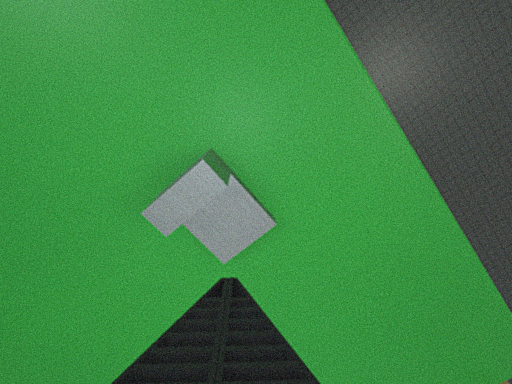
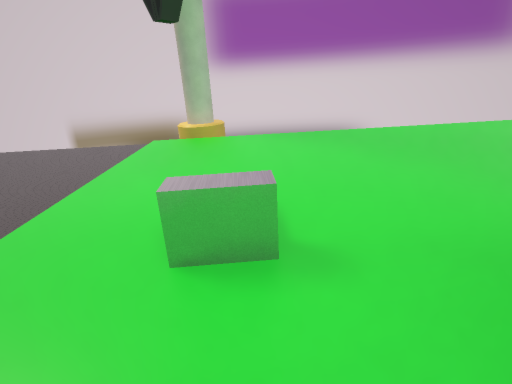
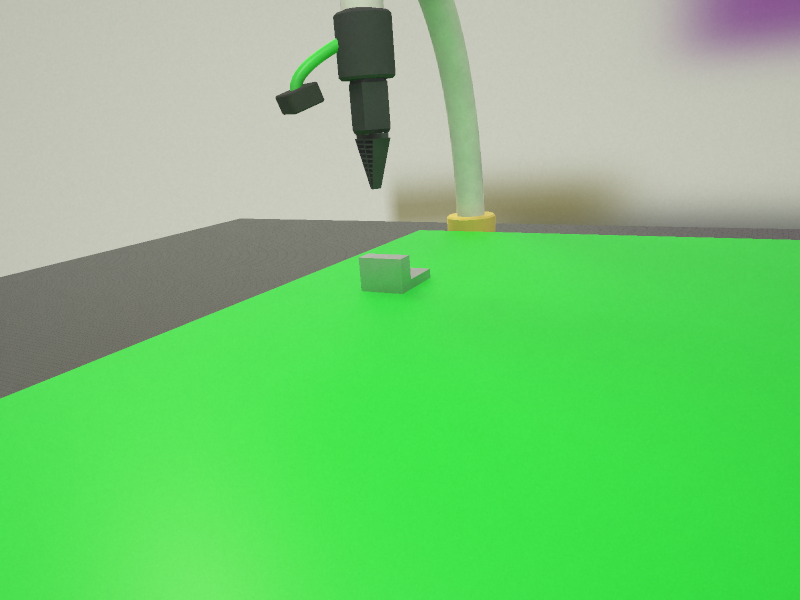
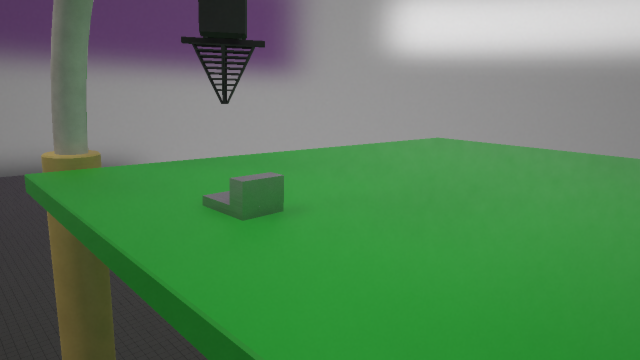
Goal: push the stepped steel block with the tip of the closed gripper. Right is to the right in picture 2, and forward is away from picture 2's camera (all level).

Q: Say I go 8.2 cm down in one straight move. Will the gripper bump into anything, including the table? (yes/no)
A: no
